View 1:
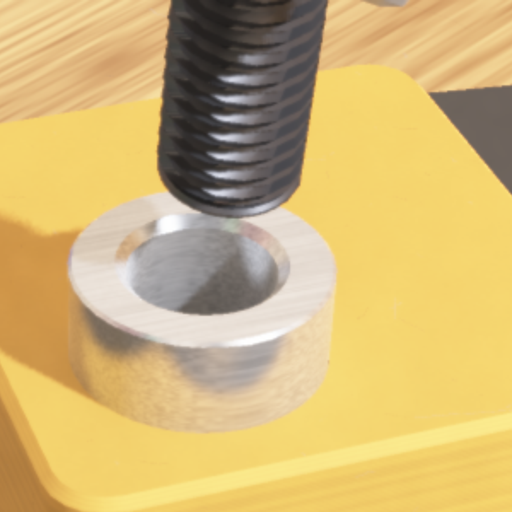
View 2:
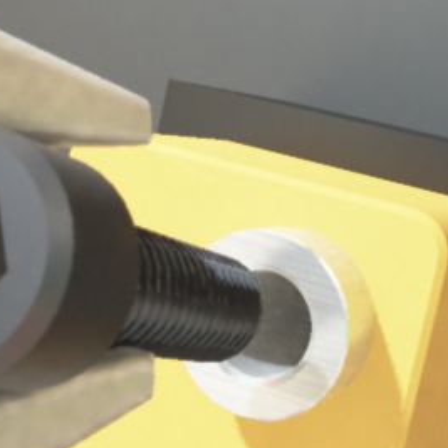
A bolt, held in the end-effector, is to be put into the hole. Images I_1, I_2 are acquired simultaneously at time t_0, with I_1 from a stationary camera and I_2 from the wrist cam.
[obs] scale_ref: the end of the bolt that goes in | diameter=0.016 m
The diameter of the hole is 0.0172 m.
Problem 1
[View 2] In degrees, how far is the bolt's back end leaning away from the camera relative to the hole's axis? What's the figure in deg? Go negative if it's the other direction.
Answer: -7
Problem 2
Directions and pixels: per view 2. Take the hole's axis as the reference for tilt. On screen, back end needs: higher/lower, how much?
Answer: Lower, 9°
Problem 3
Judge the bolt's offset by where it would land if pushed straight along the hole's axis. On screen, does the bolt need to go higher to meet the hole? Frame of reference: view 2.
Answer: No
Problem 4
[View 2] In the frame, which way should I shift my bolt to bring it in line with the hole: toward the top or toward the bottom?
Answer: bottom
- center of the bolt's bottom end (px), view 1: (228, 169)
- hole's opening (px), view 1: (202, 262)
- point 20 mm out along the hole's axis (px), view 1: (208, 107)
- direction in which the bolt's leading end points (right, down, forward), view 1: [-0.07, 0.61, 0.79]
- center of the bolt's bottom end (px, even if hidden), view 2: (215, 308)
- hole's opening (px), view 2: (258, 325)
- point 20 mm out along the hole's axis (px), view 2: (198, 341)
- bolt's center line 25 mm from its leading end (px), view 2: (138, 292)
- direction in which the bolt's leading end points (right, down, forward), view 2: [0.34, 0.20, 0.92]
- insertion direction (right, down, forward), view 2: [0.41, 0.02, 0.91]
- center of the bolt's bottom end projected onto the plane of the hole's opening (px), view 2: (257, 299)
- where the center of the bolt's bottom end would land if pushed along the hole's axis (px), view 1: (223, 280)
